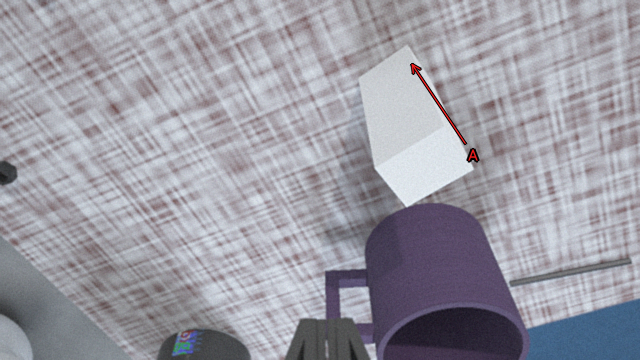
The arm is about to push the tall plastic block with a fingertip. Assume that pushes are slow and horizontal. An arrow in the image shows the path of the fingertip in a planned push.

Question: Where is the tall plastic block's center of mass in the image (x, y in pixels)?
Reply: (406, 116)
